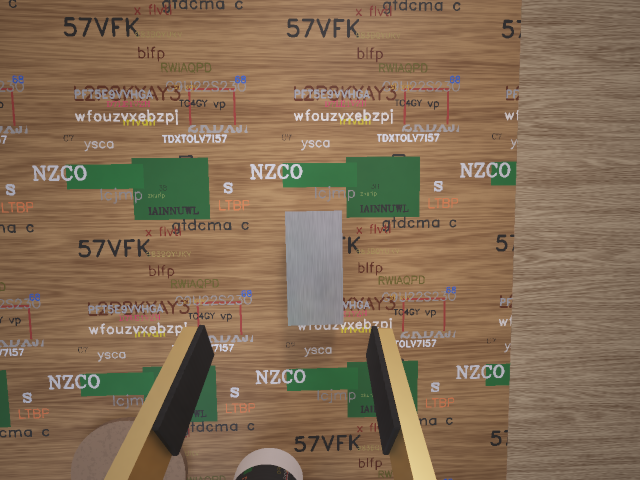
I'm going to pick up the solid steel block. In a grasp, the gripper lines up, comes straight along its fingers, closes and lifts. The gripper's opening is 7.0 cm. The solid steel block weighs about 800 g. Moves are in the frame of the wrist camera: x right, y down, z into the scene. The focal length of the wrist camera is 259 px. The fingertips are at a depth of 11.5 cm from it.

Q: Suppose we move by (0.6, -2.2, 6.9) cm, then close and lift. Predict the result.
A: It's held firmly, and lifts cleanly.

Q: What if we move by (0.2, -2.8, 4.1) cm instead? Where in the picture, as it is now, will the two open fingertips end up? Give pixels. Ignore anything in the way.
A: (243, 267) and (359, 268)

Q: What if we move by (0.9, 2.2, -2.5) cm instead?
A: (203, 431) and (406, 430)

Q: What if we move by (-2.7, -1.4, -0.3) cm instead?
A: (144, 309) and (308, 311)
